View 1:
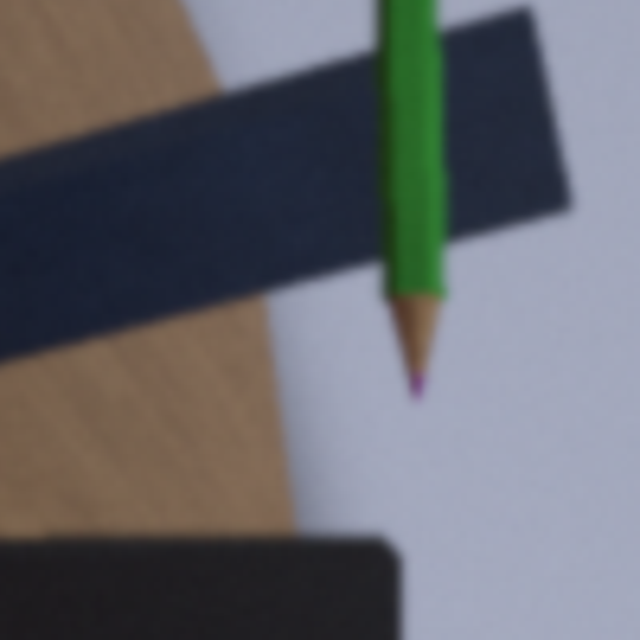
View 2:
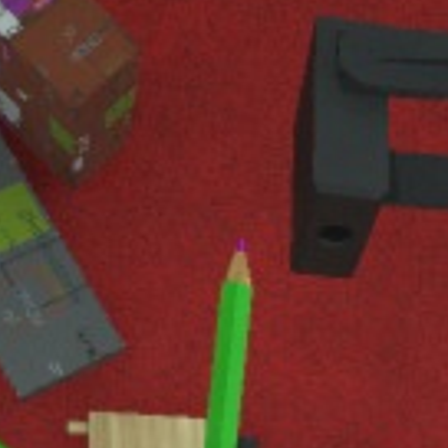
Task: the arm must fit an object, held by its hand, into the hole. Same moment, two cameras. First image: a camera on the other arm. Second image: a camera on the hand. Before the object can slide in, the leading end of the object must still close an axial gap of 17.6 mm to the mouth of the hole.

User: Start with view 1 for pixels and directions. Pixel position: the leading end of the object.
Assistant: (417, 400)

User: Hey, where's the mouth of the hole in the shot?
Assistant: (213, 538)

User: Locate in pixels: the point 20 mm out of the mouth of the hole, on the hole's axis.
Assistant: (208, 344)

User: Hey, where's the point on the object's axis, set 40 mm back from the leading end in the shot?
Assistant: (407, 58)

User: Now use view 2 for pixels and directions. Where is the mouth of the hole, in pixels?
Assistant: (335, 235)

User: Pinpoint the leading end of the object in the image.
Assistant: (241, 242)

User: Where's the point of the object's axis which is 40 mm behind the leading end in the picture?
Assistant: (224, 406)

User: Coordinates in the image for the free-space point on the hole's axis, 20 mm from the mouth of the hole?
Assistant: (334, 305)

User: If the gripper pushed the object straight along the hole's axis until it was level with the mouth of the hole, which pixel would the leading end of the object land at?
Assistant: (244, 174)

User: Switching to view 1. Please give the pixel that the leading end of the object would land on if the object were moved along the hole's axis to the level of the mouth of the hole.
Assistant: (418, 547)

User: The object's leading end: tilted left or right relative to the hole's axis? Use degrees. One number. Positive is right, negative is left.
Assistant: 0.8

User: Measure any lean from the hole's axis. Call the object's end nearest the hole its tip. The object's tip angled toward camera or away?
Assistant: toward

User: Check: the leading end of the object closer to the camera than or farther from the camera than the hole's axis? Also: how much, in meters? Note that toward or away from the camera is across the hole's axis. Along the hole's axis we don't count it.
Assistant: farther, 0.0241 m

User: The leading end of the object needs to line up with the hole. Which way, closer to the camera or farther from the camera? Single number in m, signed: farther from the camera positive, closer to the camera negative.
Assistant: -0.0241

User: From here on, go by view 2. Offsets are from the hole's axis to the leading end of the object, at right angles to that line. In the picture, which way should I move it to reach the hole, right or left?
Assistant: right

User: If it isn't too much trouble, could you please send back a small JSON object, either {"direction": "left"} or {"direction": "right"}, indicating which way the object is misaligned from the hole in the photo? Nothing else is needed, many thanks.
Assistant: {"direction": "left"}
